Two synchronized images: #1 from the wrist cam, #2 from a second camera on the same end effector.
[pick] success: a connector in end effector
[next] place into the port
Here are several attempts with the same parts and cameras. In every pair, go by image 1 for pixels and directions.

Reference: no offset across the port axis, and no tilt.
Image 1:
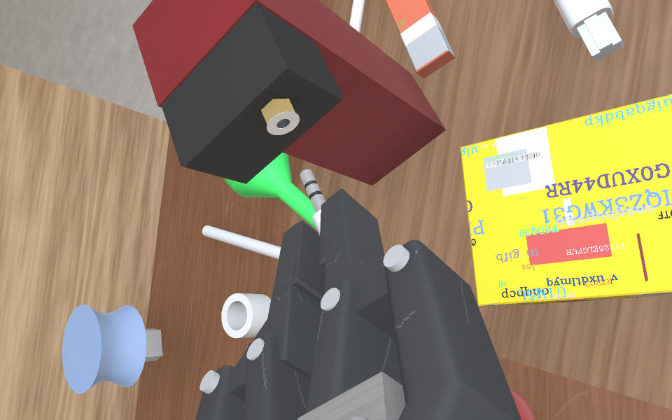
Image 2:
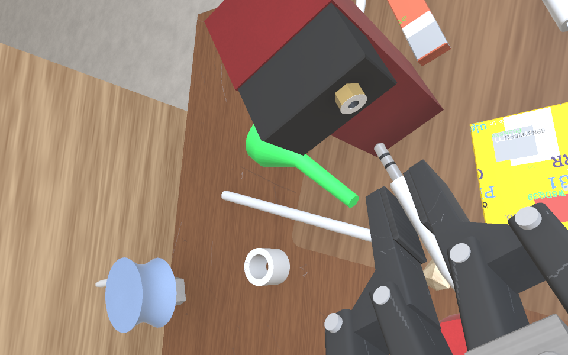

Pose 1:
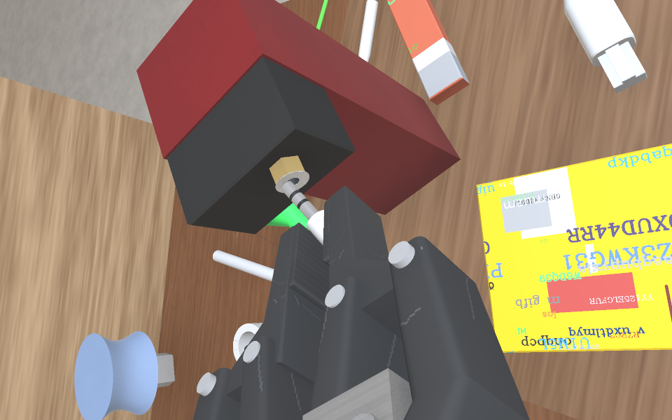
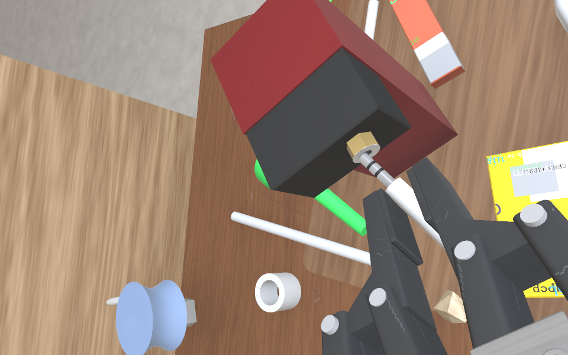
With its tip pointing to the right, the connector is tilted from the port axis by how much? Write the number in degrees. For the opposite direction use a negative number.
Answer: -16

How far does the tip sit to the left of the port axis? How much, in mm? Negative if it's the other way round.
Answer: 2.0

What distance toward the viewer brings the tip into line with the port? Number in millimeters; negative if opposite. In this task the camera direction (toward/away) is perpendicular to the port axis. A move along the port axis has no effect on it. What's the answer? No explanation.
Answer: -1.0
